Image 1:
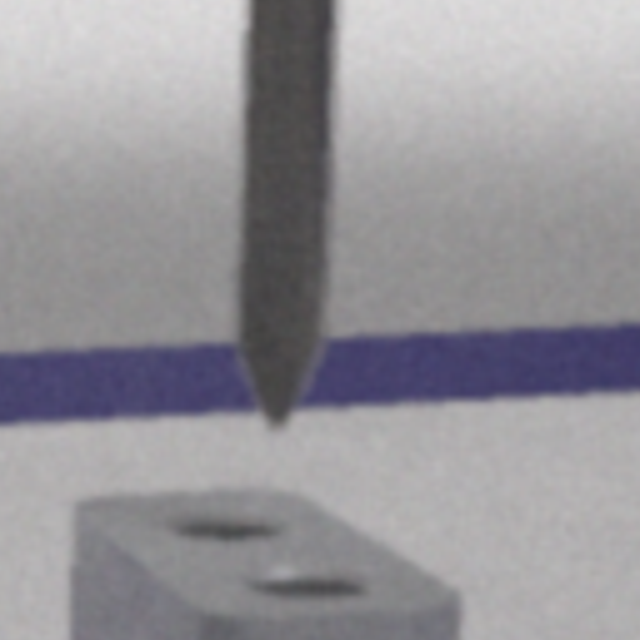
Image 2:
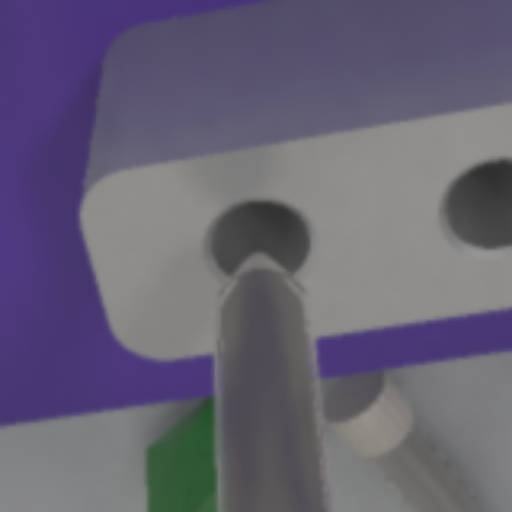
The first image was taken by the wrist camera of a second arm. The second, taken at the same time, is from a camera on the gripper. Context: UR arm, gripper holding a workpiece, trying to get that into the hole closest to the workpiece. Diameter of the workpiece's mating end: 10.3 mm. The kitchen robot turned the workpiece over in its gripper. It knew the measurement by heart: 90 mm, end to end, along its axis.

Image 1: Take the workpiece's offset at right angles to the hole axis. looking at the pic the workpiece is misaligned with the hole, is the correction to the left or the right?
to the left
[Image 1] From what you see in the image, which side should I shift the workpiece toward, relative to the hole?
The left
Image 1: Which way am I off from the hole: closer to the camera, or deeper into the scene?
Deeper into the scene.
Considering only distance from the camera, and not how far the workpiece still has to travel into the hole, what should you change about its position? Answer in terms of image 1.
Move it closer to the camera
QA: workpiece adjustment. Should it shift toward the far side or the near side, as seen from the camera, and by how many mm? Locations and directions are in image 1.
Near side, 1.1 mm
